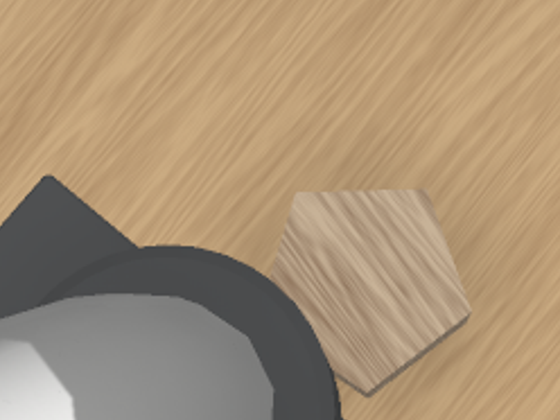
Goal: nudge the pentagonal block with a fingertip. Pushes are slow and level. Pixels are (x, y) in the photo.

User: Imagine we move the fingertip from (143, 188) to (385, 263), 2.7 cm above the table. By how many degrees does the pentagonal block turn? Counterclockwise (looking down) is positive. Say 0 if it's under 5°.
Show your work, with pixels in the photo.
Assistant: In the photo, it goes mostly right.
The center of mass is at (364, 287).
The push's line passes above the center of mass.
Pushing right, above the center of mass, turns it clockwise.
Answer: -31
